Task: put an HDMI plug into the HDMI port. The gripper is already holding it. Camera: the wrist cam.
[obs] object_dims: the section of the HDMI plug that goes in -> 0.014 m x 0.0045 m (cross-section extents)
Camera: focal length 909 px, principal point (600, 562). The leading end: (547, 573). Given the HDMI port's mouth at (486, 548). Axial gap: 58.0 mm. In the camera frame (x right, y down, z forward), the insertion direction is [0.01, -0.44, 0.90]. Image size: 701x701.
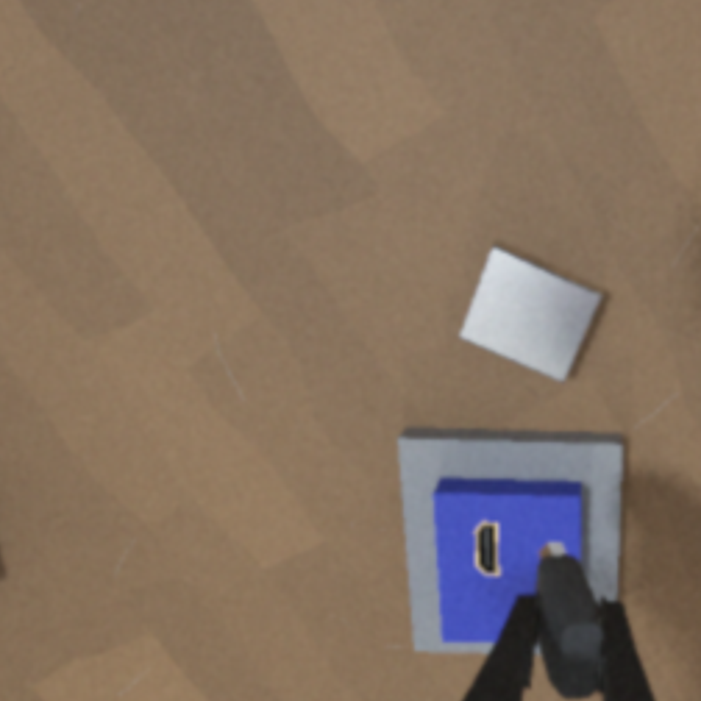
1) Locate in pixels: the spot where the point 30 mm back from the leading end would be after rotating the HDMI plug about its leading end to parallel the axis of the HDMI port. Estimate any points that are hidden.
(537, 655)
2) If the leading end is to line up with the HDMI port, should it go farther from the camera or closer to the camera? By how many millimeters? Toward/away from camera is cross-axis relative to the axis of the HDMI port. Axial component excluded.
Farther, 26.5 mm
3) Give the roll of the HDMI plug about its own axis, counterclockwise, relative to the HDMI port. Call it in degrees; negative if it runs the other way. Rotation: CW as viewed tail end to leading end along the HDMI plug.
-3.3
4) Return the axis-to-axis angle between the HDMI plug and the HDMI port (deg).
13.1°
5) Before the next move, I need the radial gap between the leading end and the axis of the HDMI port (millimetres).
30.3 mm
